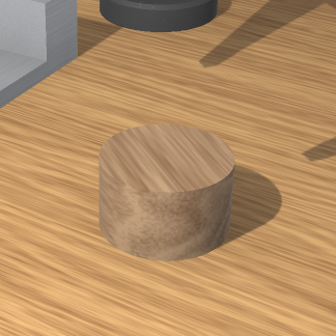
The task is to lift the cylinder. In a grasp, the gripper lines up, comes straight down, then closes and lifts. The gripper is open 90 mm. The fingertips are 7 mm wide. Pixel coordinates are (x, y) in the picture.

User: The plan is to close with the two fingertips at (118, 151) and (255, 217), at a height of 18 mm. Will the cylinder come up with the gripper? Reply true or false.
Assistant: true
